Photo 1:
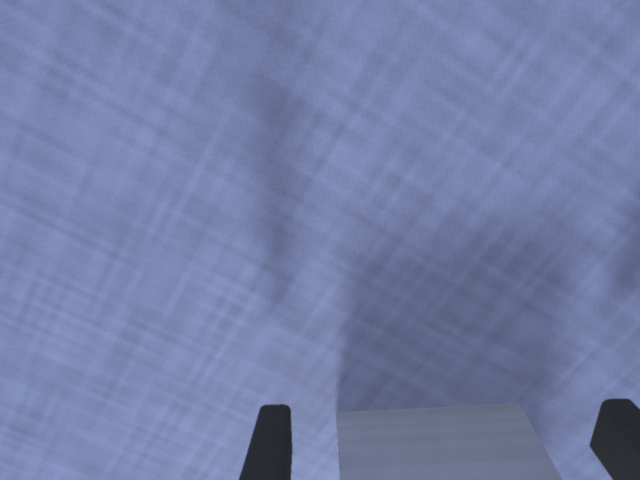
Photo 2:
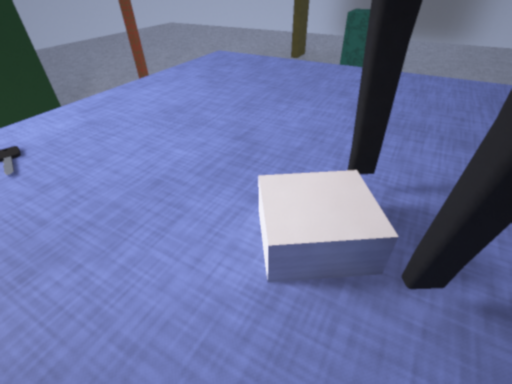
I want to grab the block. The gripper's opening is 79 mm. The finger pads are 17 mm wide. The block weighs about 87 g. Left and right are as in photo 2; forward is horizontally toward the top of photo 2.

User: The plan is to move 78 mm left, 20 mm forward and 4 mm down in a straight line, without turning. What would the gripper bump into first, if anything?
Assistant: The block
